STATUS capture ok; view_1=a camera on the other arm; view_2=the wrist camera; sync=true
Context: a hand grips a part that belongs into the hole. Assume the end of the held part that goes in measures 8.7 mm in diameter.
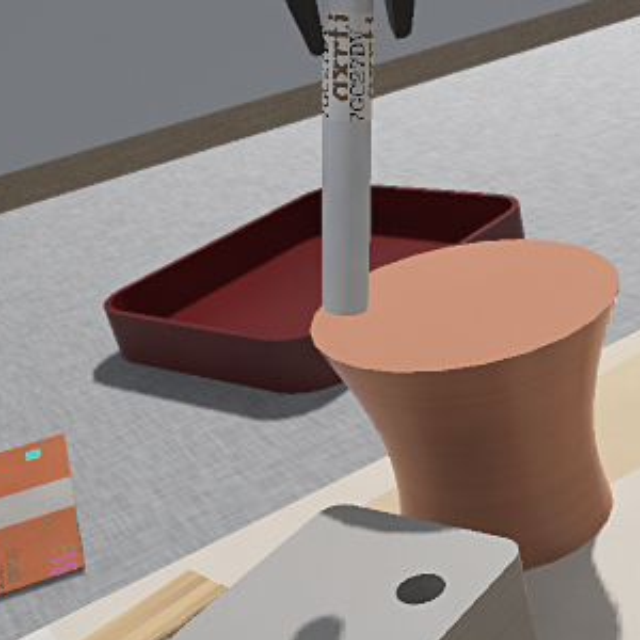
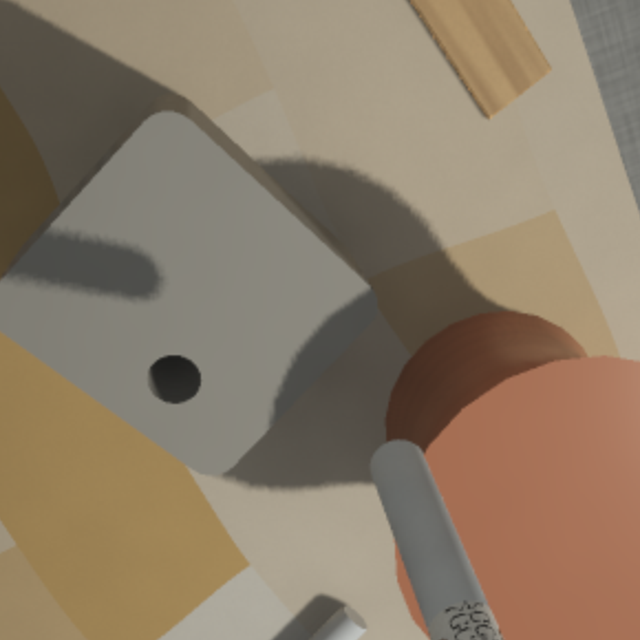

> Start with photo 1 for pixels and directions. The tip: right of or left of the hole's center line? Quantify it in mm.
left, 0.7 mm
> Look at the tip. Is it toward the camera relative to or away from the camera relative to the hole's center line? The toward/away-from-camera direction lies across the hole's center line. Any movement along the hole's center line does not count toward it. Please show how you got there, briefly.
Photo 1: tip at (345, 309), hole at (420, 588)
Photo 2: tip at (395, 459), hole at (174, 379)
Let g be the gap along the axis, d the offset away from photo 1's camera, and s the offset to the right in photo 1
s ≈ -0.7 mm
In photo 1 it looks 55.4 mm out along the axis: 0.82 g + 0.57 d = 55.4
In photo 2 it looks 33.3 mm across the axis (right is positive): 0.99 d + 0.12 s = 33.3
Solving: g = 44.1 mm, d = 33.7 mm
Answer: away
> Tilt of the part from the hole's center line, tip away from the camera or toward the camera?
toward
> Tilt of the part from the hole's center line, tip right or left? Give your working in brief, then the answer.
Tip at (345, 309)
50 mm back along its center line: (347, 30)
If it were straight, that would be at (275, 38)
The difference has a component of 72.5 px right
At about 5.86 px/mm, that's 72.5 / 5.86 = 12.4 mm
Its back end leans asin(12.4 / 50) = 14° that way, so its tip points left
Answer: left
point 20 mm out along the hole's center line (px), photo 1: (398, 500)
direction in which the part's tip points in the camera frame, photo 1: [-0.08, 0.90, 0.43]
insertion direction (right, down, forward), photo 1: [0.14, 0.83, 0.54]
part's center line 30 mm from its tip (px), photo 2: (449, 595)
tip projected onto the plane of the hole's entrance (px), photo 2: (355, 368)
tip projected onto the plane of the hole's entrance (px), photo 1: (394, 501)
